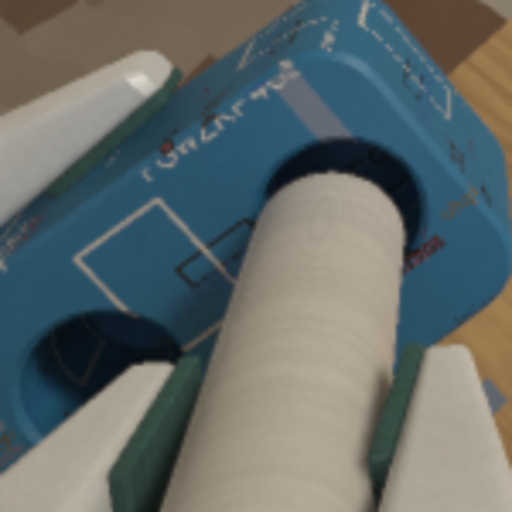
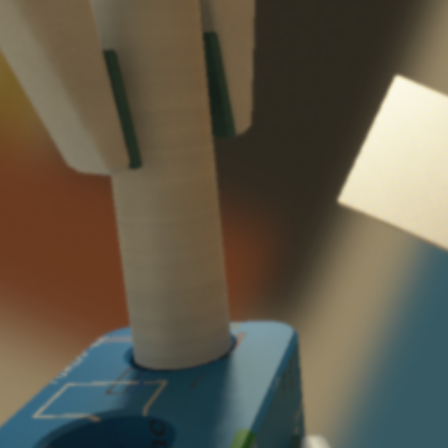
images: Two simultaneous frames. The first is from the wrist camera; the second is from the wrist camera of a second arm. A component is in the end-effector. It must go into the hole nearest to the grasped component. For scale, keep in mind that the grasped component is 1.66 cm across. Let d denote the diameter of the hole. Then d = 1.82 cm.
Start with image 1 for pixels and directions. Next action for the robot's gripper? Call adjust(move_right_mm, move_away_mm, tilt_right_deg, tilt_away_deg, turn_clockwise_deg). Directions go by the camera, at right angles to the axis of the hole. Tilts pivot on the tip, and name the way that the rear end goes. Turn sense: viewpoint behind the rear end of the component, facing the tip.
adjust(0.7, -2.7, 0, 0, 0)
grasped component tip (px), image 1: [329, 241]
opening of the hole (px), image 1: [340, 217]
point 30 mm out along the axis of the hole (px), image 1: [315, 345]
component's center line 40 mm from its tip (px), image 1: [289, 433]
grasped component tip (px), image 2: [183, 349]
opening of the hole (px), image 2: [181, 348]
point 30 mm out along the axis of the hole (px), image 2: [163, 185]
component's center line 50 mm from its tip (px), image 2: [152, 61]
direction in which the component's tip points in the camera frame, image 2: [0.04, 0.97, 0.22]
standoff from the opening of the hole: 0.8 mm
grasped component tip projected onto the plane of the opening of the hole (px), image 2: [184, 353]
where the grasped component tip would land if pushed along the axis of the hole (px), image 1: [330, 238]
